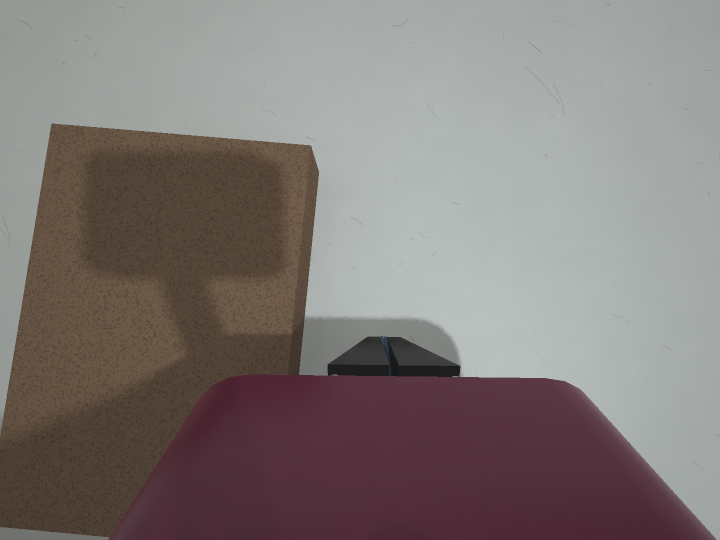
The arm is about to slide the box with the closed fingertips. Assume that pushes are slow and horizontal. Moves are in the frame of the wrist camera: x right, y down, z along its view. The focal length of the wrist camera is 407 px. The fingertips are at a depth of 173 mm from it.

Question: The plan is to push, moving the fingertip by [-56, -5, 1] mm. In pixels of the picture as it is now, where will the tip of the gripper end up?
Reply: [252, 330]

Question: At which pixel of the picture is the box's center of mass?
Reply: [174, 325]

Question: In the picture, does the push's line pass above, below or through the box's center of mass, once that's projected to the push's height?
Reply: Through it

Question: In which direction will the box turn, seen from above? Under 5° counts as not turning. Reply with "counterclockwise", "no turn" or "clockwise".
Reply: no turn
